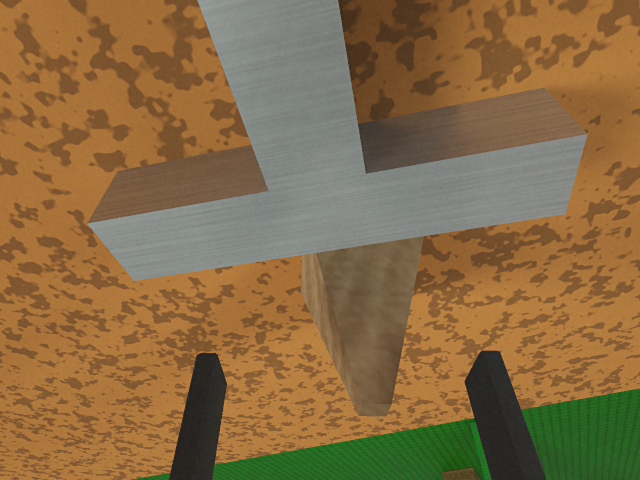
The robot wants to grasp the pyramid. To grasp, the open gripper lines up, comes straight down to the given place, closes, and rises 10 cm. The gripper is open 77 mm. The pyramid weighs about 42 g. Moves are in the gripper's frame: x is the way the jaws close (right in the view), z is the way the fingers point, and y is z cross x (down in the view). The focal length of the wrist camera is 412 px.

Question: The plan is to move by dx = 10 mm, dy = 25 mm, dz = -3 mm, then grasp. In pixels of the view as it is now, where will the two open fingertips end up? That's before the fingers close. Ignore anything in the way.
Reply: [263, 410] and [483, 408]

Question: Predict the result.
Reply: It's held firmly, and lifts cleanly.
